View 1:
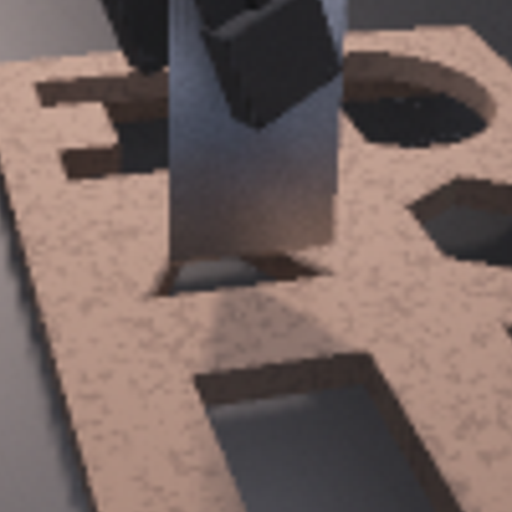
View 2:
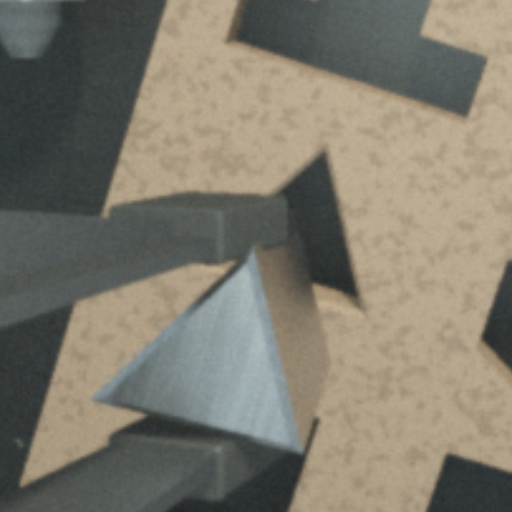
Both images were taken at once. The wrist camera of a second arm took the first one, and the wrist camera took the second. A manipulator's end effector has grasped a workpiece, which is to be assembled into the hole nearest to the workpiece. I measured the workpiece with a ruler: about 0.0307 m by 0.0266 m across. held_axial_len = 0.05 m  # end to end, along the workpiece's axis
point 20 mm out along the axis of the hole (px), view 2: (272, 275)

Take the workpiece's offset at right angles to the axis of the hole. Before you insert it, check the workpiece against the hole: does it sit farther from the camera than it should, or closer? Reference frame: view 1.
Closer

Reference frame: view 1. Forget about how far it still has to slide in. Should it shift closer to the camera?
No
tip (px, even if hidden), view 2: (267, 296)
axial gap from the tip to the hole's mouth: 9.1 mm
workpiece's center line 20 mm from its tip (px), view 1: (239, 135)

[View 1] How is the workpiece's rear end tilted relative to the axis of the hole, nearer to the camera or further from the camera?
further

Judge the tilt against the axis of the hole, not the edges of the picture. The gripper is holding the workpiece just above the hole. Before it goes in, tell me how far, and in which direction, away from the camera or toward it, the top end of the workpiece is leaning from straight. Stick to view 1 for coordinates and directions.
9 degrees, away from the camera

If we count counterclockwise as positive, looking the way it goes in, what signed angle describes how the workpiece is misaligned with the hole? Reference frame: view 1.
2°
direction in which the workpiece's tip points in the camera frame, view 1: [0.02, 0.91, 0.42]
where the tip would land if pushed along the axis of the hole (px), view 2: (277, 280)
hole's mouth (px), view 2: (294, 243)
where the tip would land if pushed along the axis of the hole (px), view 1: (234, 280)
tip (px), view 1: (237, 239)
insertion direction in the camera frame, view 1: [0.00, 0.83, 0.56]

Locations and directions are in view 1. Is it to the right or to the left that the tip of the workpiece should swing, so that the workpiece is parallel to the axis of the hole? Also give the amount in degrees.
left, 2 degrees
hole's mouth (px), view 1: (226, 255)
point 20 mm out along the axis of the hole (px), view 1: (231, 164)

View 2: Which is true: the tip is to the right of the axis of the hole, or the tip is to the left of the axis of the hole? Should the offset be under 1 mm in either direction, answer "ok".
left

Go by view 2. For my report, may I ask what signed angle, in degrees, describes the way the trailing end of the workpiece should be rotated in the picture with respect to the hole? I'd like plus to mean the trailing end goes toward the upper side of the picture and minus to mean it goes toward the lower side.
-8°

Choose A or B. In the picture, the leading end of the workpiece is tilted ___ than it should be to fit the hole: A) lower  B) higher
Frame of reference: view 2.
A
